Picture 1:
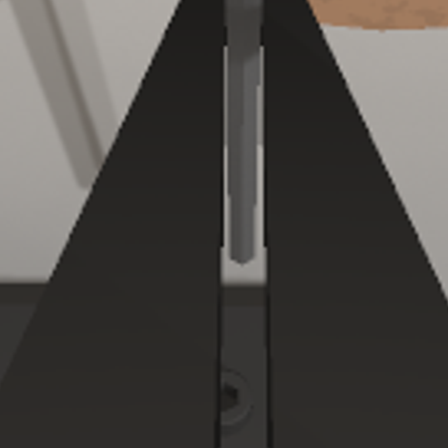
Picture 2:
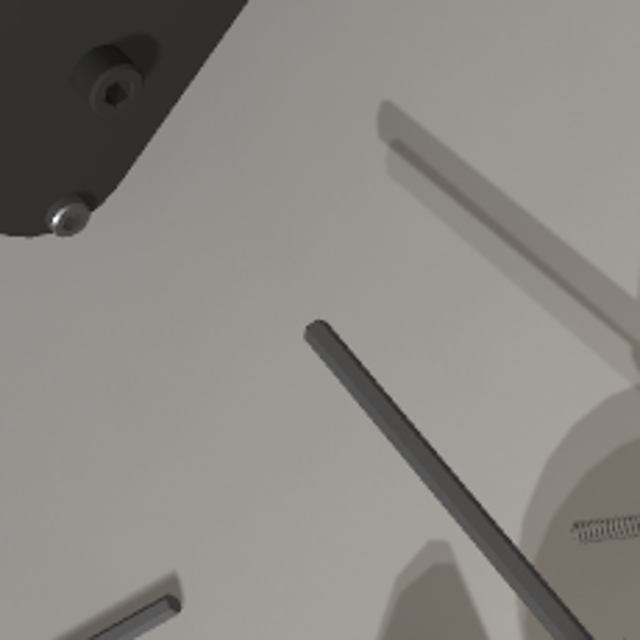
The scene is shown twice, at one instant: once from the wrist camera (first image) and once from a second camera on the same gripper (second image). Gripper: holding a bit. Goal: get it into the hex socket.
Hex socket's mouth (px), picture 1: (223,395)
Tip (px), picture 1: (241,251)
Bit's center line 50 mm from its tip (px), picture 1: (243,53)
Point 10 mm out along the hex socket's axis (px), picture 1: (222,366)
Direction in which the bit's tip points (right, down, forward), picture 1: [0.00, 0.54, 0.84]
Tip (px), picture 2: (314,328)
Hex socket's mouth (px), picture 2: (119,93)
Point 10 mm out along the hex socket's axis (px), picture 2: (167,145)
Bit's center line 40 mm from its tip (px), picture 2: (515,569)
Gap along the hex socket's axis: 40.1 mm
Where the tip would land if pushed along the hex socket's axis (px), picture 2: (115,111)
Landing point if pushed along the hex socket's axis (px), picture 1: (241,387)

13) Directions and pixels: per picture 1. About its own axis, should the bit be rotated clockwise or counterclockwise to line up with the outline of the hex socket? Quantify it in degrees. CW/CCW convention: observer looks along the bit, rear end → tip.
Can't tell exactly from this view: probably between 19° clockwise and 12° counterclockwise. I'd look again from closer, or from another side.

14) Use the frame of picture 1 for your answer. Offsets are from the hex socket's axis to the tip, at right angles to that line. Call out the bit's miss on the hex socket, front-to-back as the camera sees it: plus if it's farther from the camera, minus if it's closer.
+1.2 mm

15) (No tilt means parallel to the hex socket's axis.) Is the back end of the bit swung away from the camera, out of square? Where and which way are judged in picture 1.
No

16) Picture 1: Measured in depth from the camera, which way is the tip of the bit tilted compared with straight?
Away from the camera
